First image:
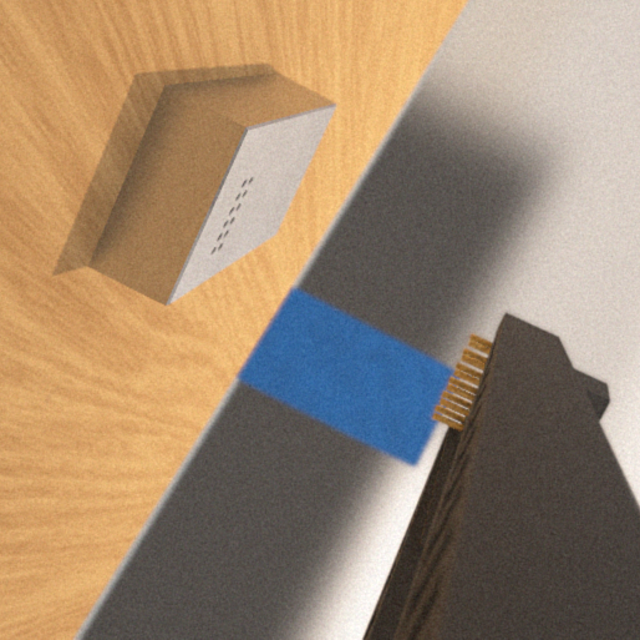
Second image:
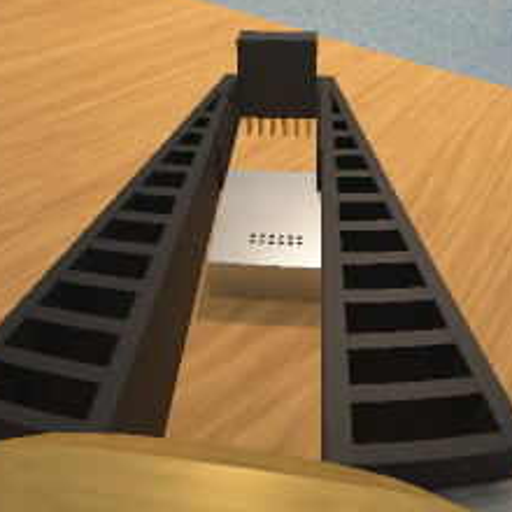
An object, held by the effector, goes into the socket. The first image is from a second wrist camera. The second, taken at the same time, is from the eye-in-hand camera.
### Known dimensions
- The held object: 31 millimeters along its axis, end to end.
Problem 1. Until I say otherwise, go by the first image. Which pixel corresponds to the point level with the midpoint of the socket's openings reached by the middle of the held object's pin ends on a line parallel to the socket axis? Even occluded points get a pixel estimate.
(189, 241)
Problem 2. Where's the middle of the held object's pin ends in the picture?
(451, 375)
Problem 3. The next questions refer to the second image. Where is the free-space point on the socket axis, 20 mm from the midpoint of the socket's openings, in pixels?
(276, 198)
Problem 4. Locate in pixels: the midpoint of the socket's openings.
(276, 239)
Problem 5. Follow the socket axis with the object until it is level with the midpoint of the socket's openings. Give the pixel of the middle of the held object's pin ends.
(276, 275)
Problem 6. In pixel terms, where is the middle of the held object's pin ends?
(279, 132)
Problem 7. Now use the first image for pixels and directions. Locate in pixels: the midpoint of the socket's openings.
(232, 215)
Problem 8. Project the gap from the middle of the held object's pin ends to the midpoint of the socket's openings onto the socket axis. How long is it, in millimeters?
59 mm
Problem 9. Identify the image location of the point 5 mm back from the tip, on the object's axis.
(473, 385)
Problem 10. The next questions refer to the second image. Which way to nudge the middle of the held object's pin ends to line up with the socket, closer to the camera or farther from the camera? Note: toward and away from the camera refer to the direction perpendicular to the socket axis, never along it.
farther
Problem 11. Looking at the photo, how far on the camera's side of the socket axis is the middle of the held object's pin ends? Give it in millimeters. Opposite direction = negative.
20
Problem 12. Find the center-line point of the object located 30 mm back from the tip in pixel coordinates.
(277, 37)
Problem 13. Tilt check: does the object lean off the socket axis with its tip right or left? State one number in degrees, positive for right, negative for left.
2
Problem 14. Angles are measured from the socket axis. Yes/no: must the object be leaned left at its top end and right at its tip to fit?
no
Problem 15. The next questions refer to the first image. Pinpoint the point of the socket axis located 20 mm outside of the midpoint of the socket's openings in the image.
(311, 256)
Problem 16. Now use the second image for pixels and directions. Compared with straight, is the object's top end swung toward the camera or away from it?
The top end is swung away from the camera.
